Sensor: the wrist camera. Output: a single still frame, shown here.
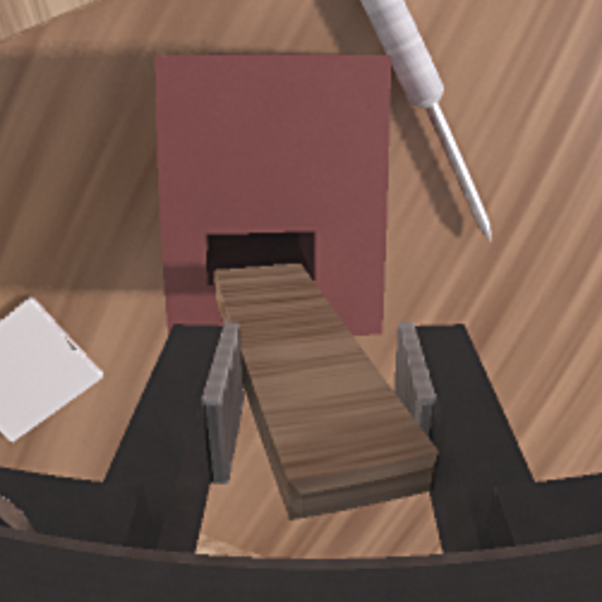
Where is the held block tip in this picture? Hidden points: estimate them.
[257, 278]
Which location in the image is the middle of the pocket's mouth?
[261, 258]
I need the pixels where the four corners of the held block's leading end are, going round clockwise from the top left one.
[219, 273], [293, 267], [293, 284], [220, 290]
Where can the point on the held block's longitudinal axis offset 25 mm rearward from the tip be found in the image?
[291, 347]
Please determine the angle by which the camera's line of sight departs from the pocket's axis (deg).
19.2
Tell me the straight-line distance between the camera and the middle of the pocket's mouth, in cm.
10.6 cm
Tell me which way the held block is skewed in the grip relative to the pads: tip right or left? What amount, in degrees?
15.6° left
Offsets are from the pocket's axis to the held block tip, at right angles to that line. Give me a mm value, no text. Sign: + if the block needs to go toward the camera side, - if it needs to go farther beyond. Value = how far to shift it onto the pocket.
3
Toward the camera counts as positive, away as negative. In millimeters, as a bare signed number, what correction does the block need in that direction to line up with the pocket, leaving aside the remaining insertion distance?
3
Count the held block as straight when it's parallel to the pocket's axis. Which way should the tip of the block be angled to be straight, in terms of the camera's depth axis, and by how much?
Away from the camera, 2.4°
